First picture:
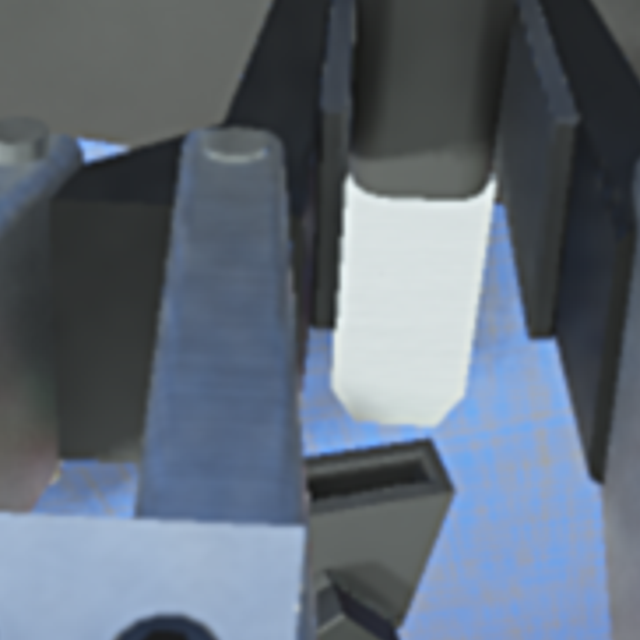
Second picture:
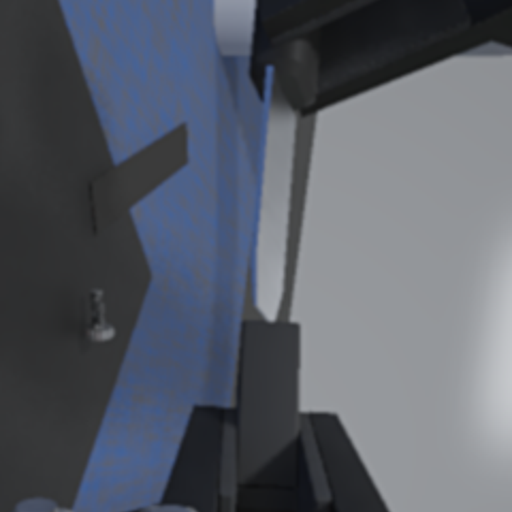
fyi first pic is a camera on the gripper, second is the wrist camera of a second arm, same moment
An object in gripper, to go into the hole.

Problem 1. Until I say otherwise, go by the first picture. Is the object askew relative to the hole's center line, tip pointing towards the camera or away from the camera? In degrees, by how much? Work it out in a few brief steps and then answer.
Tip at (395, 422)
50 mm back along its center line: (419, 166)
If it were straight, that would be at (488, 146)
The difference has a component of 34.8 px towards the camera
At about 5.15 px/mm, that's 34.8 / 5.15 = 6.8 mm
Its tail end leans asin(6.8 / 50) = 8° that way, so its tip points away from the camera
So: 8° away
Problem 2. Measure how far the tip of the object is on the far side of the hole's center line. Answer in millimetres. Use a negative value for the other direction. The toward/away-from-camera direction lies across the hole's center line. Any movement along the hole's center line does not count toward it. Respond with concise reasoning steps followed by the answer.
The first picture: tip at (395, 422), hole at (360, 477)
The second picture: tip at (263, 315), hole at (266, 356)
Let g be the gap along the axis, d the offset away from the first picture's camera, and s the offset to the right in the first picture
s ≈ 2.1 mm
In the first picture it looks 8.4 mm out along the axis: 0.63 g + 0.78 d - 0.01 s = 8.4
In the second picture it looks 8.0 mm out along the axis: 0.88 g - 0.25 d - 0.4 s = 8.0
Solving: g = 10.7 mm, d = 2.2 mm
So: +2.2
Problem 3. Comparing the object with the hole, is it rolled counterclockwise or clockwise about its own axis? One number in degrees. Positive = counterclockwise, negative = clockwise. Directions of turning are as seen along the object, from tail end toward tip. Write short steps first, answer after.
Across its tip, its midline runs from (355, 420) to (435, 424)
Matched to the hole, that would run from (356, 432) to (432, 412)
So it's rolled about 20° clockwise
So: -20
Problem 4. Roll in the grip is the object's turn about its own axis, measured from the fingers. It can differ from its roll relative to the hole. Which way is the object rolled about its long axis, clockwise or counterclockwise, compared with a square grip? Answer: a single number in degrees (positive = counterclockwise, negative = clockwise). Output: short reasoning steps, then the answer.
Across its tip, its midline runs from (355, 420) to (435, 424)
Square in the fingers, that would run from (355, 420) to (435, 424)
So it's rolled about 0°
So: 0
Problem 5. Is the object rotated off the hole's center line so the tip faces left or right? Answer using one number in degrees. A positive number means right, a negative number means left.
+8
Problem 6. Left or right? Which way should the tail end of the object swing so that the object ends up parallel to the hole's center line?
right
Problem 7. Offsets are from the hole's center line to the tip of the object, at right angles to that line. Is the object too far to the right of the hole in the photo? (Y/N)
Y
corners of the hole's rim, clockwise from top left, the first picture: (288, 475), (421, 454), (431, 478), (296, 500)
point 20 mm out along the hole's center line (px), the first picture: (391, 383)
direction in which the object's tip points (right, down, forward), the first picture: [-0.05, 0.77, 0.64]
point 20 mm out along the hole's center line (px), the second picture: (269, 266)
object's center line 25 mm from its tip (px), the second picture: (273, 198)
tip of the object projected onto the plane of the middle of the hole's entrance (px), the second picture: (262, 363)
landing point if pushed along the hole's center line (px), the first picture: (378, 470)
